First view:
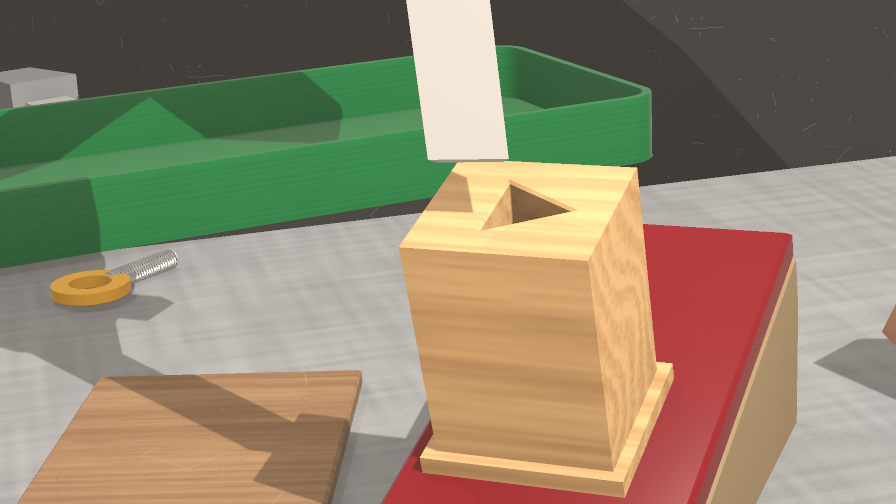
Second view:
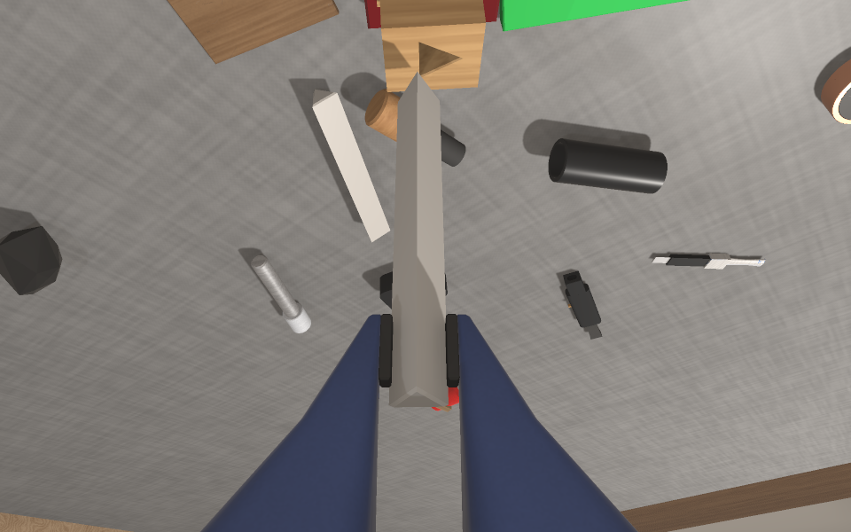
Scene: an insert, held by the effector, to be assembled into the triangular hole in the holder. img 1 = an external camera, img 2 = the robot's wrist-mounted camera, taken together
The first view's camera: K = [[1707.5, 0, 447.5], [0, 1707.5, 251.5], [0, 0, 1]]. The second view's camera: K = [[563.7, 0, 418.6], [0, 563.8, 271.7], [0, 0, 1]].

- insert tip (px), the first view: (476, 155)
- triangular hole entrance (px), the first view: (520, 206)
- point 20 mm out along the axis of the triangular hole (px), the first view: (502, 81)
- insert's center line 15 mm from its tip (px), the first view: (463, 51)
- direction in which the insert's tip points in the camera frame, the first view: [0.13, 0.93, 0.33]
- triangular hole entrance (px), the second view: (433, 60)
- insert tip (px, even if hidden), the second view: (418, 90)
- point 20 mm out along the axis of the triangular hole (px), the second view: (438, 118)
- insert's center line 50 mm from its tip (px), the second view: (418, 234)
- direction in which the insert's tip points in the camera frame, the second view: [0.00, -0.84, 0.54]
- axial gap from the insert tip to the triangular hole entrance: 9 mm
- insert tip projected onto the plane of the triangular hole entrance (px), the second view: (416, 65)
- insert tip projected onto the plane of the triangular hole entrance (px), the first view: (485, 210)
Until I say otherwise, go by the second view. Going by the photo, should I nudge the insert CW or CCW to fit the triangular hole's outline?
Nudge it 29° CCW.
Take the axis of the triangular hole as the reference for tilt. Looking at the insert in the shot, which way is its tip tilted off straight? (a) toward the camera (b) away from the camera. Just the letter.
b
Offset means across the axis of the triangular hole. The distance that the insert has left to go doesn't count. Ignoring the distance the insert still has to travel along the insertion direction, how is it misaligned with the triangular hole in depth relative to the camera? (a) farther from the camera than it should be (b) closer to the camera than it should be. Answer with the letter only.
a
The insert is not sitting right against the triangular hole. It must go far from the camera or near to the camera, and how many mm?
Near to the camera, by 1 mm.
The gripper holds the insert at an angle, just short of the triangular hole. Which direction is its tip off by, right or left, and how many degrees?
Right, 3 degrees
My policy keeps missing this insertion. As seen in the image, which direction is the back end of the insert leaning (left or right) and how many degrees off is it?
Left, 3 degrees
